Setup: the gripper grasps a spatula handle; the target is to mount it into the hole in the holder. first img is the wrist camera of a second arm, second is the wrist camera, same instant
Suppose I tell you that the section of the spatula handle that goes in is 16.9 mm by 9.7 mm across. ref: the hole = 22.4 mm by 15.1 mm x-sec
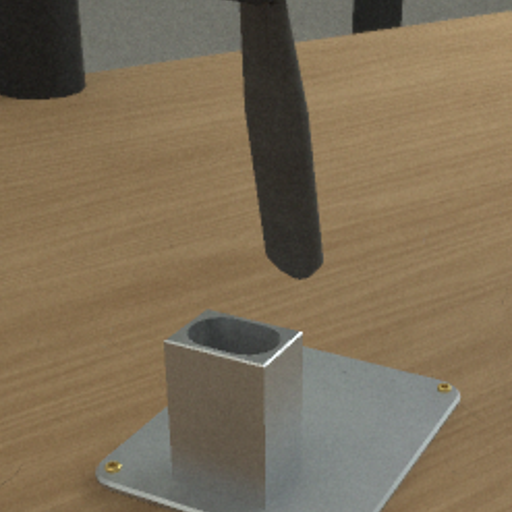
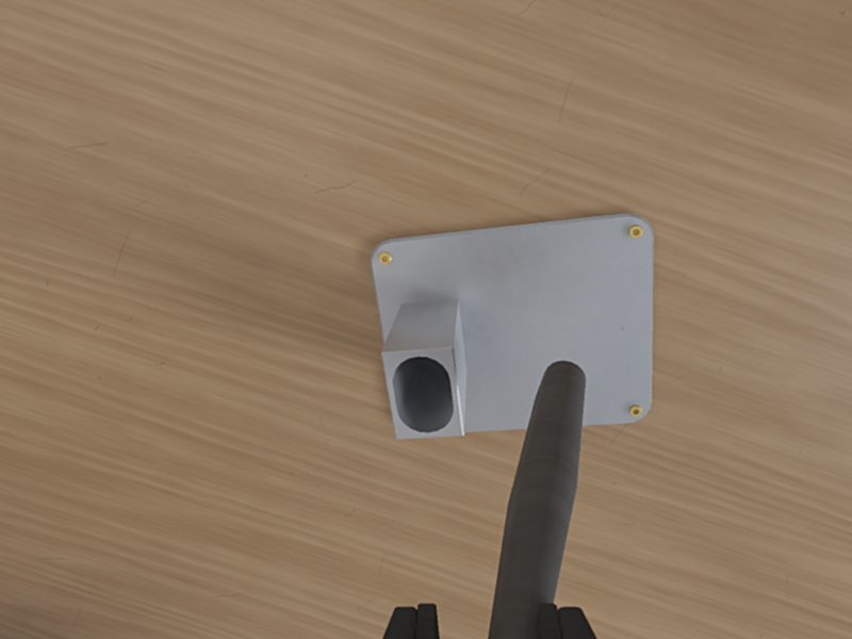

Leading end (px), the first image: [296, 269]
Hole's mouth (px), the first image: [234, 335]
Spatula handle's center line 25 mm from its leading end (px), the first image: [285, 183]
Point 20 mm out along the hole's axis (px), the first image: [231, 254]
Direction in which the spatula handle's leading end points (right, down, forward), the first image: [0.08, 0.75, 0.65]
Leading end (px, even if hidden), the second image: [560, 384]
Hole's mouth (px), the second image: [423, 395]
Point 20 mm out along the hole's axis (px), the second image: [414, 438]
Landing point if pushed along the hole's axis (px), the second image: [559, 379]
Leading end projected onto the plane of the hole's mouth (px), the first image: [295, 278]
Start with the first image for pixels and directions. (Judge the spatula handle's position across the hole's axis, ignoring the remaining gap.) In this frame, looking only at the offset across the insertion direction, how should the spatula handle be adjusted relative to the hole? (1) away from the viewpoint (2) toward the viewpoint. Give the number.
2
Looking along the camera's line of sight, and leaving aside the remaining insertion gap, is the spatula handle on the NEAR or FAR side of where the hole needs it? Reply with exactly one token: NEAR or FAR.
FAR
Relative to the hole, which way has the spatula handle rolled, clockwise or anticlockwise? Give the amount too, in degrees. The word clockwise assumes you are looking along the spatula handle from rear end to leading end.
21 deg clockwise
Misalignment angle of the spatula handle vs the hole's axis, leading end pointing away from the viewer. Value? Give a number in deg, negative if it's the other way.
11
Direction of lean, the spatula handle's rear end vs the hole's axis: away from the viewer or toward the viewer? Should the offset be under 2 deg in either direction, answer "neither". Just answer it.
Toward
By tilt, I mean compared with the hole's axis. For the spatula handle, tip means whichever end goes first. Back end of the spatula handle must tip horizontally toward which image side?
Right
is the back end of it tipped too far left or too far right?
left
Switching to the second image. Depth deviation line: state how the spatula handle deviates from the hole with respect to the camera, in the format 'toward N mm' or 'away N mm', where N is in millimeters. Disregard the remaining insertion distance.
toward 3 mm
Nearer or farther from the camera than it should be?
nearer
